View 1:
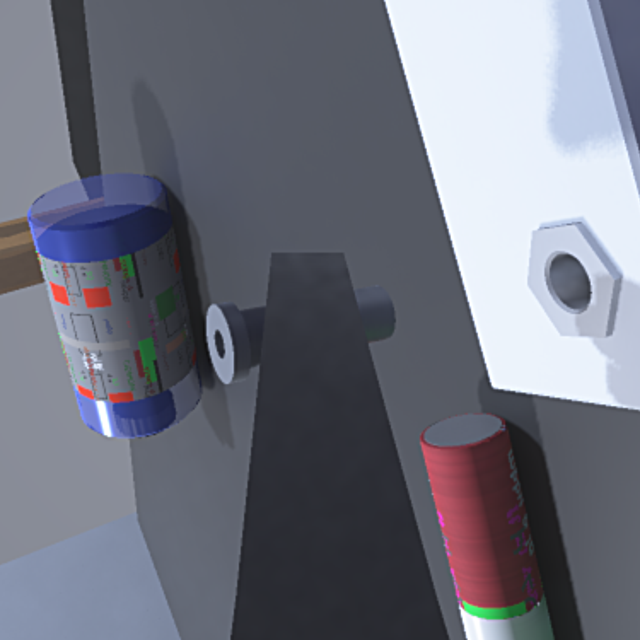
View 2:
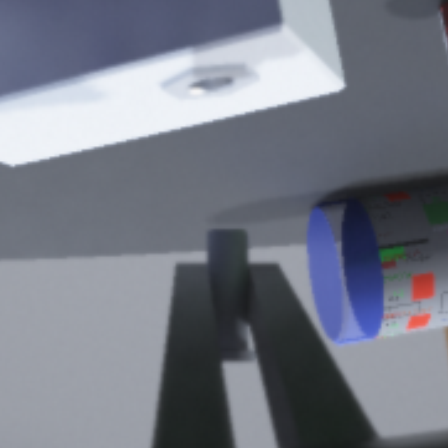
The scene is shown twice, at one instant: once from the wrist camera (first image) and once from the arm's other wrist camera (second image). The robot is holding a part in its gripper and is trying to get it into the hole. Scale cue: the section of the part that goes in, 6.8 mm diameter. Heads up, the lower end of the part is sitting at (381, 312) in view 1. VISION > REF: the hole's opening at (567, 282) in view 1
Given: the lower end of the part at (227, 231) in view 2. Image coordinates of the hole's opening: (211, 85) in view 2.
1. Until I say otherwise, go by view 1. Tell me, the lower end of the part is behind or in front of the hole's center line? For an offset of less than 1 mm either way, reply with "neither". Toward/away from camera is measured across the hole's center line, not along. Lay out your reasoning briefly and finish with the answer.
View 1: tip at (381, 312), hole at (567, 282)
View 2: tip at (227, 231), hole at (211, 85)
Let g be the gap along the axis, d the offset away from view 1's camera, and s the offset downward in view 1
s ≈ -4.2 mm
In view 1 it looks 21.9 mm out along the axis: 0.79 g + 0.61 d + 0.01 s = 21.9
In view 2 it looks 24.0 mm out along the axis: 0.96 g + 0.25 d - 0.13 s = 24.0
Solving: g = 22.7 mm, d = 6.5 mm
=> Behind

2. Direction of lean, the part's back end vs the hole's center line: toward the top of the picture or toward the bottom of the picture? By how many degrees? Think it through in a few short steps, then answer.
Tip at (381, 312)
20 mm back along its center line: (230, 341)
If it were straight, that would be at (233, 363)
The difference has a component of 20.3 px toward the top of the picture
At about 8.65 px/mm, that's 20.3 / 8.65 = 2.3 mm
Its back end leans asin(2.3 / 20) = 7° that way, so its tip points toward the bottom of the picture
=> Up, 7 degrees

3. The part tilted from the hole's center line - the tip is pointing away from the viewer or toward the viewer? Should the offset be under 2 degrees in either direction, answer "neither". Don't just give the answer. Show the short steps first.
Tip at (381, 312)
20 mm back along its center line: (230, 341)
If it were straight, that would be at (233, 363)
The difference has a component of 3.0 px toward the viewer
At about 2.15 px/mm, that's 3.0 / 2.15 = 1.4 mm
Its back end leans asin(1.4 / 20) = 4° that way, so its tip points away from the viewer
=> Away
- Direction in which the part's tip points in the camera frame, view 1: [0.91, -0.15, 0.38]
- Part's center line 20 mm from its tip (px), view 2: (227, 353)
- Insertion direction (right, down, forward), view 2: [-0.13, -0.94, 0.31]
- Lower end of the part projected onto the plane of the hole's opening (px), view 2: (207, 98)
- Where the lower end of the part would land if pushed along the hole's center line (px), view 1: (527, 262)
